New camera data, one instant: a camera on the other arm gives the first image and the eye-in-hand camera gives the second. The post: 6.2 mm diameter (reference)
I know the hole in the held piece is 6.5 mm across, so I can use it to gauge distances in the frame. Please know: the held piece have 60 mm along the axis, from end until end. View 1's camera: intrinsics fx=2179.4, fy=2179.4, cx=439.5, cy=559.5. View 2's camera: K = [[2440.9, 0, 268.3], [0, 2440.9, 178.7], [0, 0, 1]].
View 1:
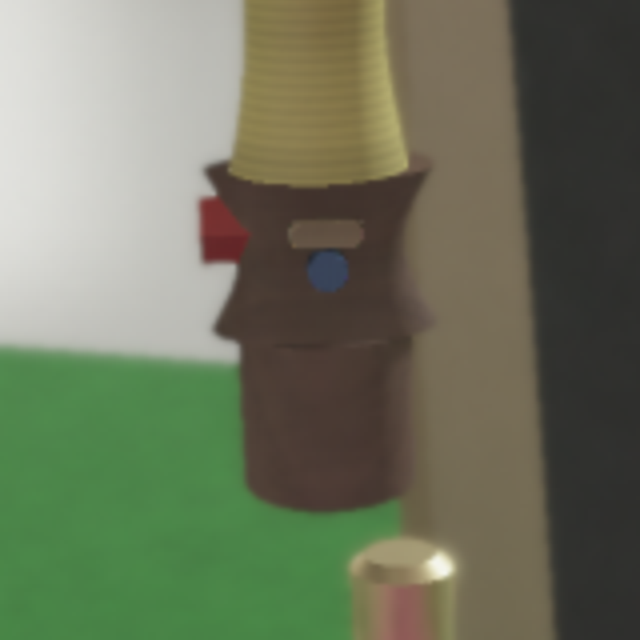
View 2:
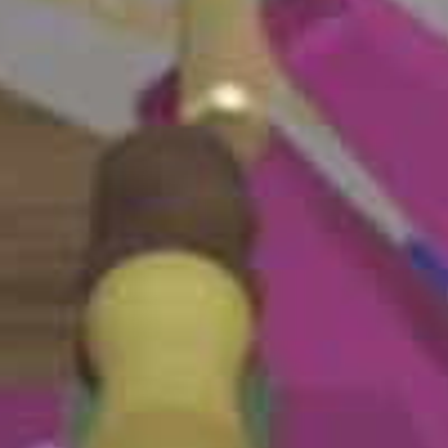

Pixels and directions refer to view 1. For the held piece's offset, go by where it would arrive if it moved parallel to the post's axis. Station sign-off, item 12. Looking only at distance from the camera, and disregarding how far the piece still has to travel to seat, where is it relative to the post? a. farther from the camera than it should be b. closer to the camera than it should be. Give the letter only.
a

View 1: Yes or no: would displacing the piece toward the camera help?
Yes

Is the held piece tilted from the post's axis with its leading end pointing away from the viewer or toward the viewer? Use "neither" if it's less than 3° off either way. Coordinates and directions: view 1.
neither
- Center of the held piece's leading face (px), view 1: (330, 484)
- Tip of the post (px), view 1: (401, 552)
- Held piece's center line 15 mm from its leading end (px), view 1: (321, 239)
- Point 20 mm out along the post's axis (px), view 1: (391, 227)
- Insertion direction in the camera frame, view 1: [0.02, 0.92, 0.38]
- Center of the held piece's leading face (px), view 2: (169, 187)
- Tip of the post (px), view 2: (223, 134)
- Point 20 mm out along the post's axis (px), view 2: (228, 272)
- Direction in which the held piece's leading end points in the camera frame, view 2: [-0.03, -0.44, 0.90]
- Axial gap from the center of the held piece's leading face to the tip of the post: 4.2 mm
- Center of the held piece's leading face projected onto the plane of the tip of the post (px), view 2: (170, 160)
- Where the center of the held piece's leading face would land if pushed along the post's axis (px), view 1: (333, 549)
